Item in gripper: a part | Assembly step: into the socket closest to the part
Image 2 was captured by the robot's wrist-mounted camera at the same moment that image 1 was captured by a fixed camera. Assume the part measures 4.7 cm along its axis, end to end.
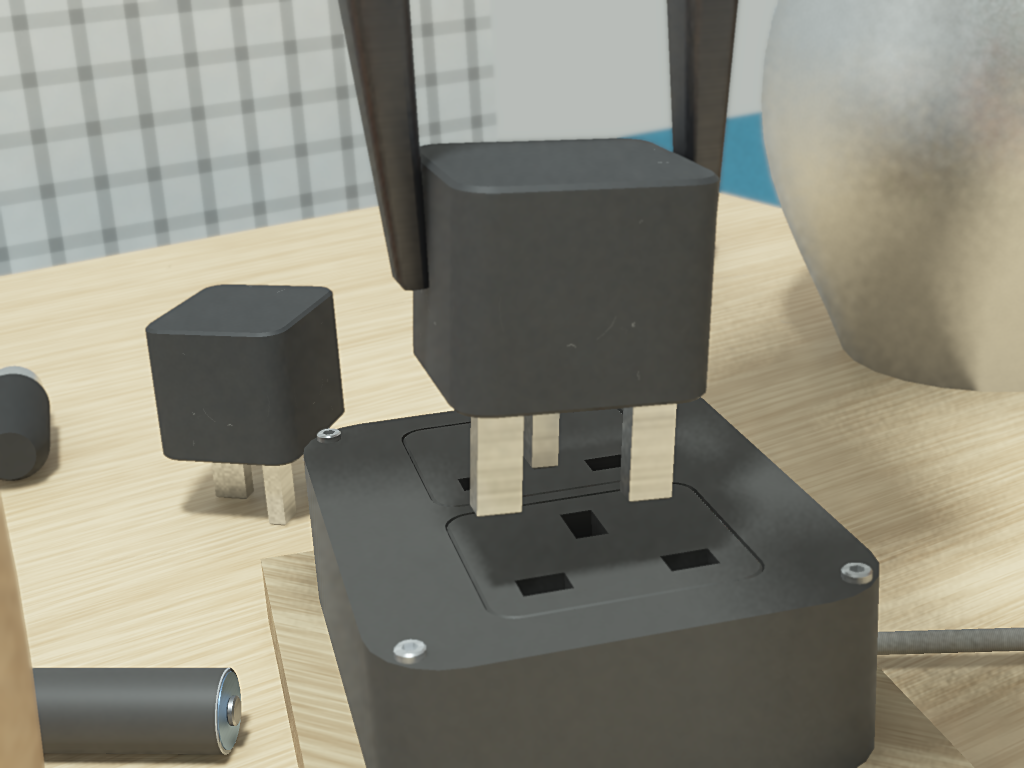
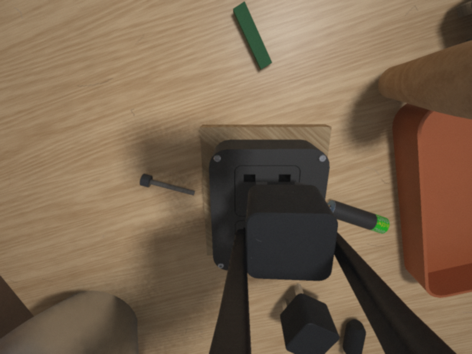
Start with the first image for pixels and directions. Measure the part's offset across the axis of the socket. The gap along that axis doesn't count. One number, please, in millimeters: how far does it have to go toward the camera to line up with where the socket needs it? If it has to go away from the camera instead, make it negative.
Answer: -1.9 mm

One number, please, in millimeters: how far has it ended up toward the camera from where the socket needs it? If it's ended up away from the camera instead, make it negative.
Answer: +1.9 mm

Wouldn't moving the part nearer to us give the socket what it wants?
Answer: No

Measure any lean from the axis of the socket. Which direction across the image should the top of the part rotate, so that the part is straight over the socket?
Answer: Left

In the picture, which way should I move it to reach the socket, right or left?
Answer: right

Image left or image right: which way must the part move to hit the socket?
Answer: Image right
